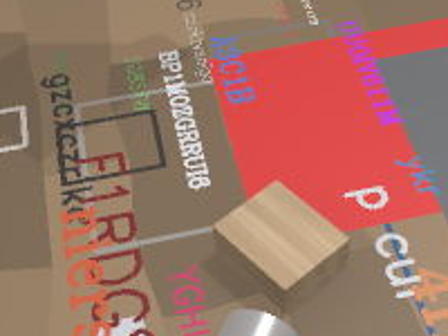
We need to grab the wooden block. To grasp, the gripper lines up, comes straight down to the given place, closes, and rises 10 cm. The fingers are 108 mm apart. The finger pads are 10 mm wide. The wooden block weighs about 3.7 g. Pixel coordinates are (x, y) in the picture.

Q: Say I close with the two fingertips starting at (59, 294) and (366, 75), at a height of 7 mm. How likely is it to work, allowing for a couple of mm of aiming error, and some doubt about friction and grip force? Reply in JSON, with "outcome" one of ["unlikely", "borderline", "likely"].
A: {"outcome": "unlikely"}
